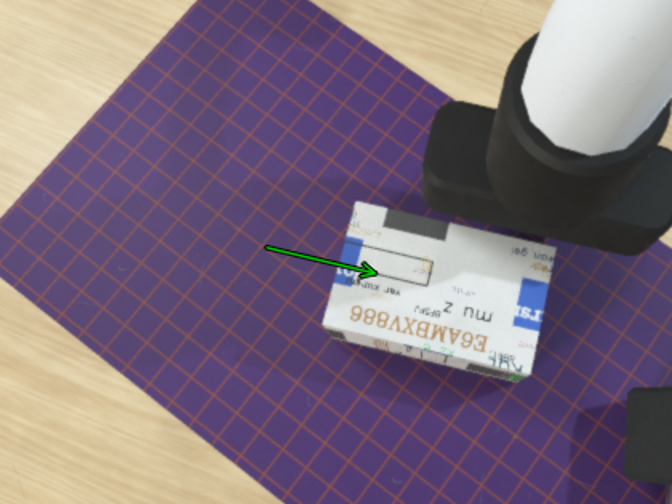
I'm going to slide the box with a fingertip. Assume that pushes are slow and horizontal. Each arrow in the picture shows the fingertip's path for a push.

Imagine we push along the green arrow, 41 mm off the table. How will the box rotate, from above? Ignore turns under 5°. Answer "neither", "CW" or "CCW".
neither
